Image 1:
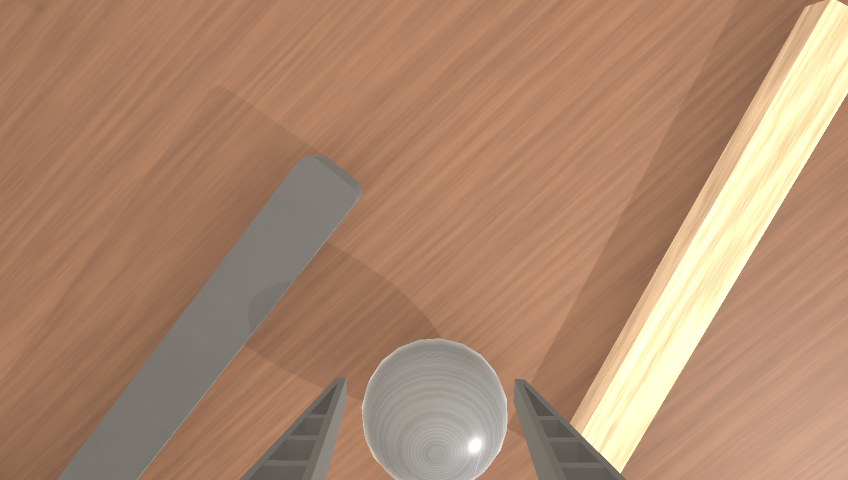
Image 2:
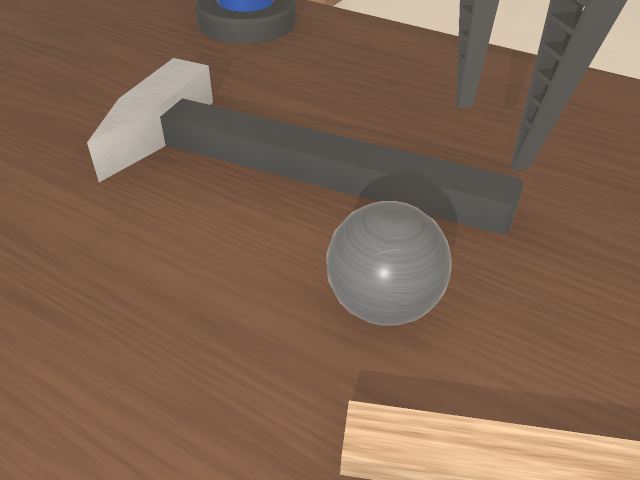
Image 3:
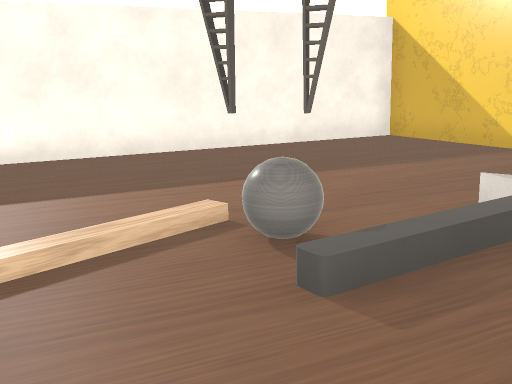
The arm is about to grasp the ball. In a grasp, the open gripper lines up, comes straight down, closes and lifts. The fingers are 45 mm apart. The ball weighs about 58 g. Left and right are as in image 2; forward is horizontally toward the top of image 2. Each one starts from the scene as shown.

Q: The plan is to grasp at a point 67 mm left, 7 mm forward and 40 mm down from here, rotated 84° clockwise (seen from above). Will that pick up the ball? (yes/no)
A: no

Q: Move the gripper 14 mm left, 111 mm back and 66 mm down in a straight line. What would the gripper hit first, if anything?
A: Nothing

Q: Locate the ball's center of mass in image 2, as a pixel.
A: [388, 263]

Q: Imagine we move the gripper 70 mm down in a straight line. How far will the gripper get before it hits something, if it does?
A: All the way
